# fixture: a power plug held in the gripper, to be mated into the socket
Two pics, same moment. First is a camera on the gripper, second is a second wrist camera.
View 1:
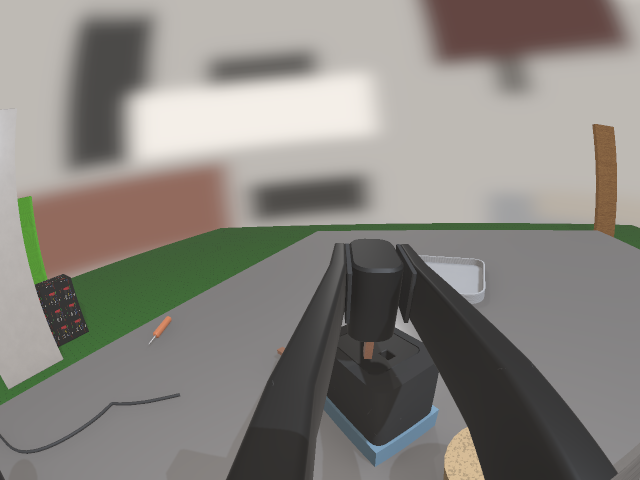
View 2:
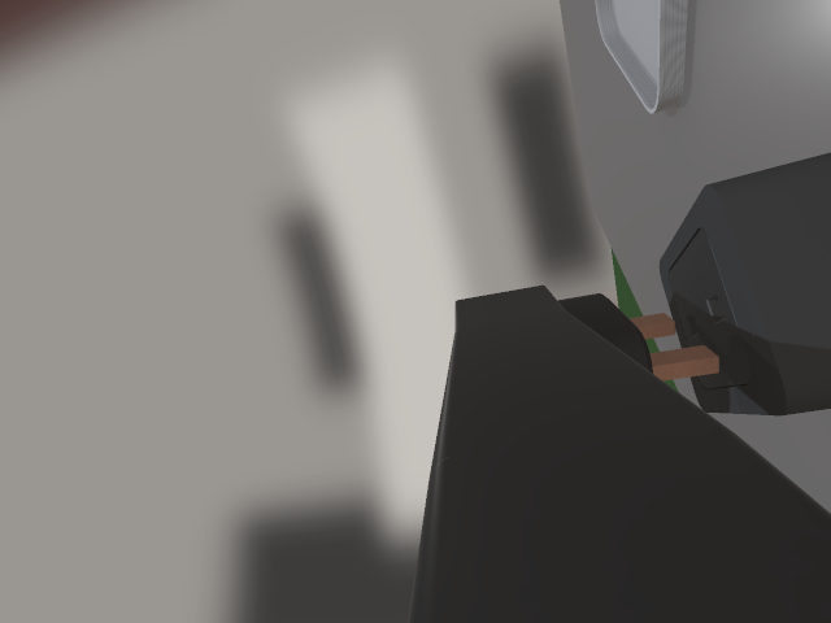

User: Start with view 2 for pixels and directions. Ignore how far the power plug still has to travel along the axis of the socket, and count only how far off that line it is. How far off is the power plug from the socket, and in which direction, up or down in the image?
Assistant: 5 mm down
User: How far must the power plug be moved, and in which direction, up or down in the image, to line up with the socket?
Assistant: 5 mm up
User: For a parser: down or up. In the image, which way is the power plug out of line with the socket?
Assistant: down
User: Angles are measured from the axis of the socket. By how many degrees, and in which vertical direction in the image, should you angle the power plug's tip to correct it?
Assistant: 2° up
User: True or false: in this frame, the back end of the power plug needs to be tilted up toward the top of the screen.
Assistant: False
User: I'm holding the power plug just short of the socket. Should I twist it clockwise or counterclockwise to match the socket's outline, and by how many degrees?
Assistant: Counterclockwise, 32 degrees.
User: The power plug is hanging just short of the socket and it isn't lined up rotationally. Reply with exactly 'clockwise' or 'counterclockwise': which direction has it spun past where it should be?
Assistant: clockwise
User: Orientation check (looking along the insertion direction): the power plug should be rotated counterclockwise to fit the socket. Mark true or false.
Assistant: True
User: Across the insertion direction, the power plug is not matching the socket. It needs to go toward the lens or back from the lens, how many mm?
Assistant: Toward the lens, 2 mm.
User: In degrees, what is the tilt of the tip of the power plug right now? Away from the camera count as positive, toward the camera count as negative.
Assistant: +8°
